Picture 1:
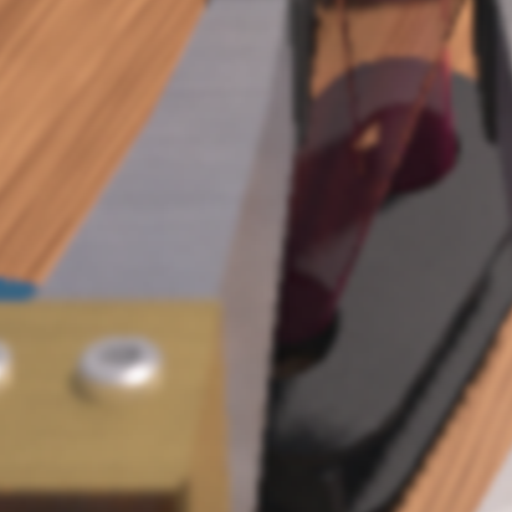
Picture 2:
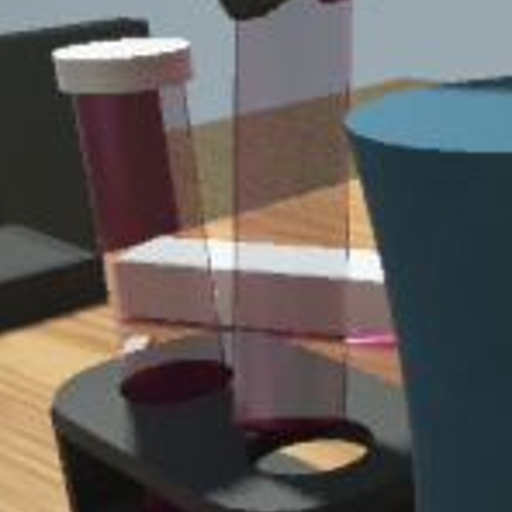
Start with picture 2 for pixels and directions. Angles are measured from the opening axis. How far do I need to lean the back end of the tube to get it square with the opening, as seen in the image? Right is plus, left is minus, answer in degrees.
-8°

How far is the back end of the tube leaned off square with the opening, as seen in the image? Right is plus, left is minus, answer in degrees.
8°

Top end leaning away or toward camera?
away

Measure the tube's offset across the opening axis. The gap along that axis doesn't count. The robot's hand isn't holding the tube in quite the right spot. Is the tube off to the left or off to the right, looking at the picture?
It's off to the left.

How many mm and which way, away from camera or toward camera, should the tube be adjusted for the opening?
1.8 mm toward the camera.

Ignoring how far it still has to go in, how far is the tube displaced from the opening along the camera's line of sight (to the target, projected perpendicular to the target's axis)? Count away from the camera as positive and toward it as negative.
+1.8 mm

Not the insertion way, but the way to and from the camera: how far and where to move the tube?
1.8 mm closer to the camera
